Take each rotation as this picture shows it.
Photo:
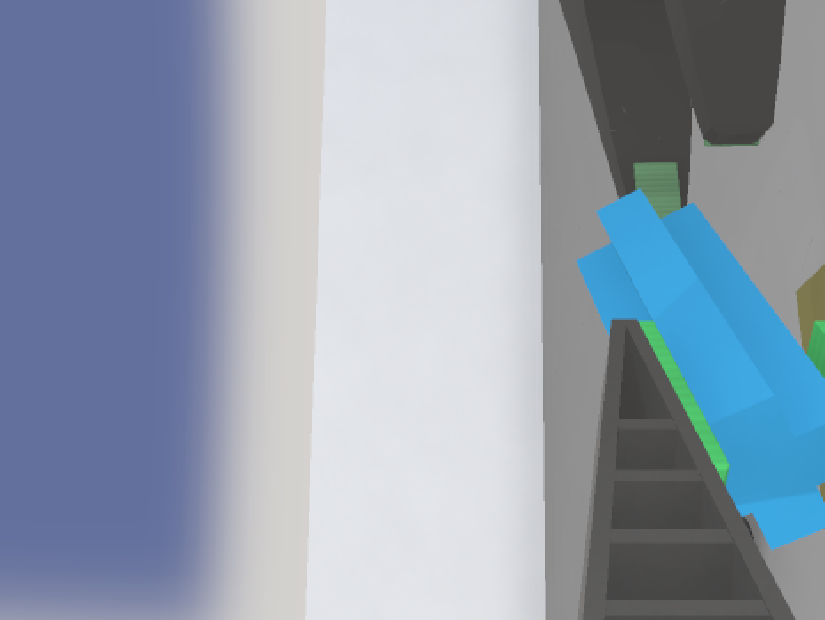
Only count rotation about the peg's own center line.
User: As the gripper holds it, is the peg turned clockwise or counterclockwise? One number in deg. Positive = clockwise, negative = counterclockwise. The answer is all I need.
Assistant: -30
